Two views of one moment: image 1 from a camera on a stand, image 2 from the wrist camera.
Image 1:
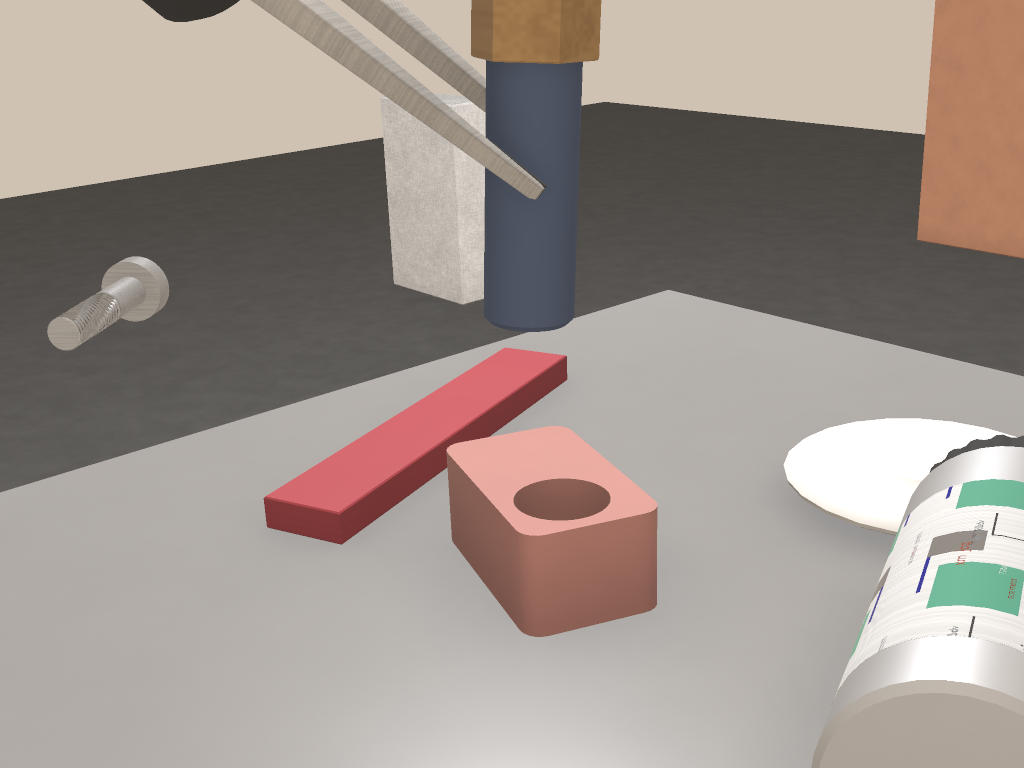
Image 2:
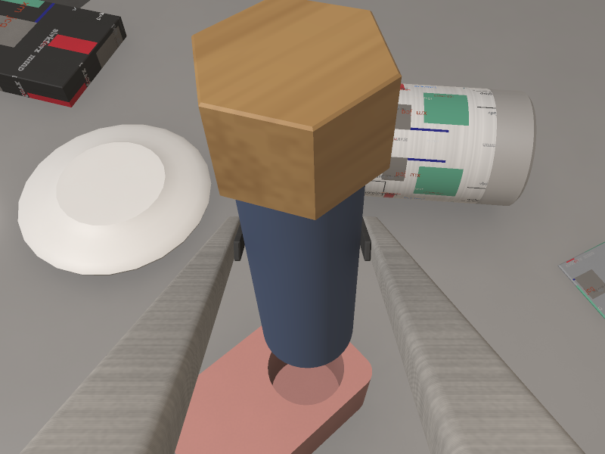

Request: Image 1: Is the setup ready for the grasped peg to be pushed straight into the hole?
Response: Not yet. Swing the grasped peg's top 3° to the left, pivoting on its bottom. Shift the grasped peg 9.1 mm to the right and 2.9 mm nearer to the camera. Then slide it straight in.
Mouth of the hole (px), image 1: [561, 498]
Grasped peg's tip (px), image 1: [528, 320]
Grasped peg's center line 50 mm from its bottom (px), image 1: [532, 165]
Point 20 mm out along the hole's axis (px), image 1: [560, 444]
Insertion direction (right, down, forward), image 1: [0.04, 0.94, 0.34]
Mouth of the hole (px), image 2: [305, 366]
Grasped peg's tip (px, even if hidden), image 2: [308, 327]
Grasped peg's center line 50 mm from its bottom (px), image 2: [302, 239]
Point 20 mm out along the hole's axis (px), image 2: [306, 349]
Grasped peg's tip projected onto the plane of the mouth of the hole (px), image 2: [306, 388]
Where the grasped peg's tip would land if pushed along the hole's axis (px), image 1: [534, 495]
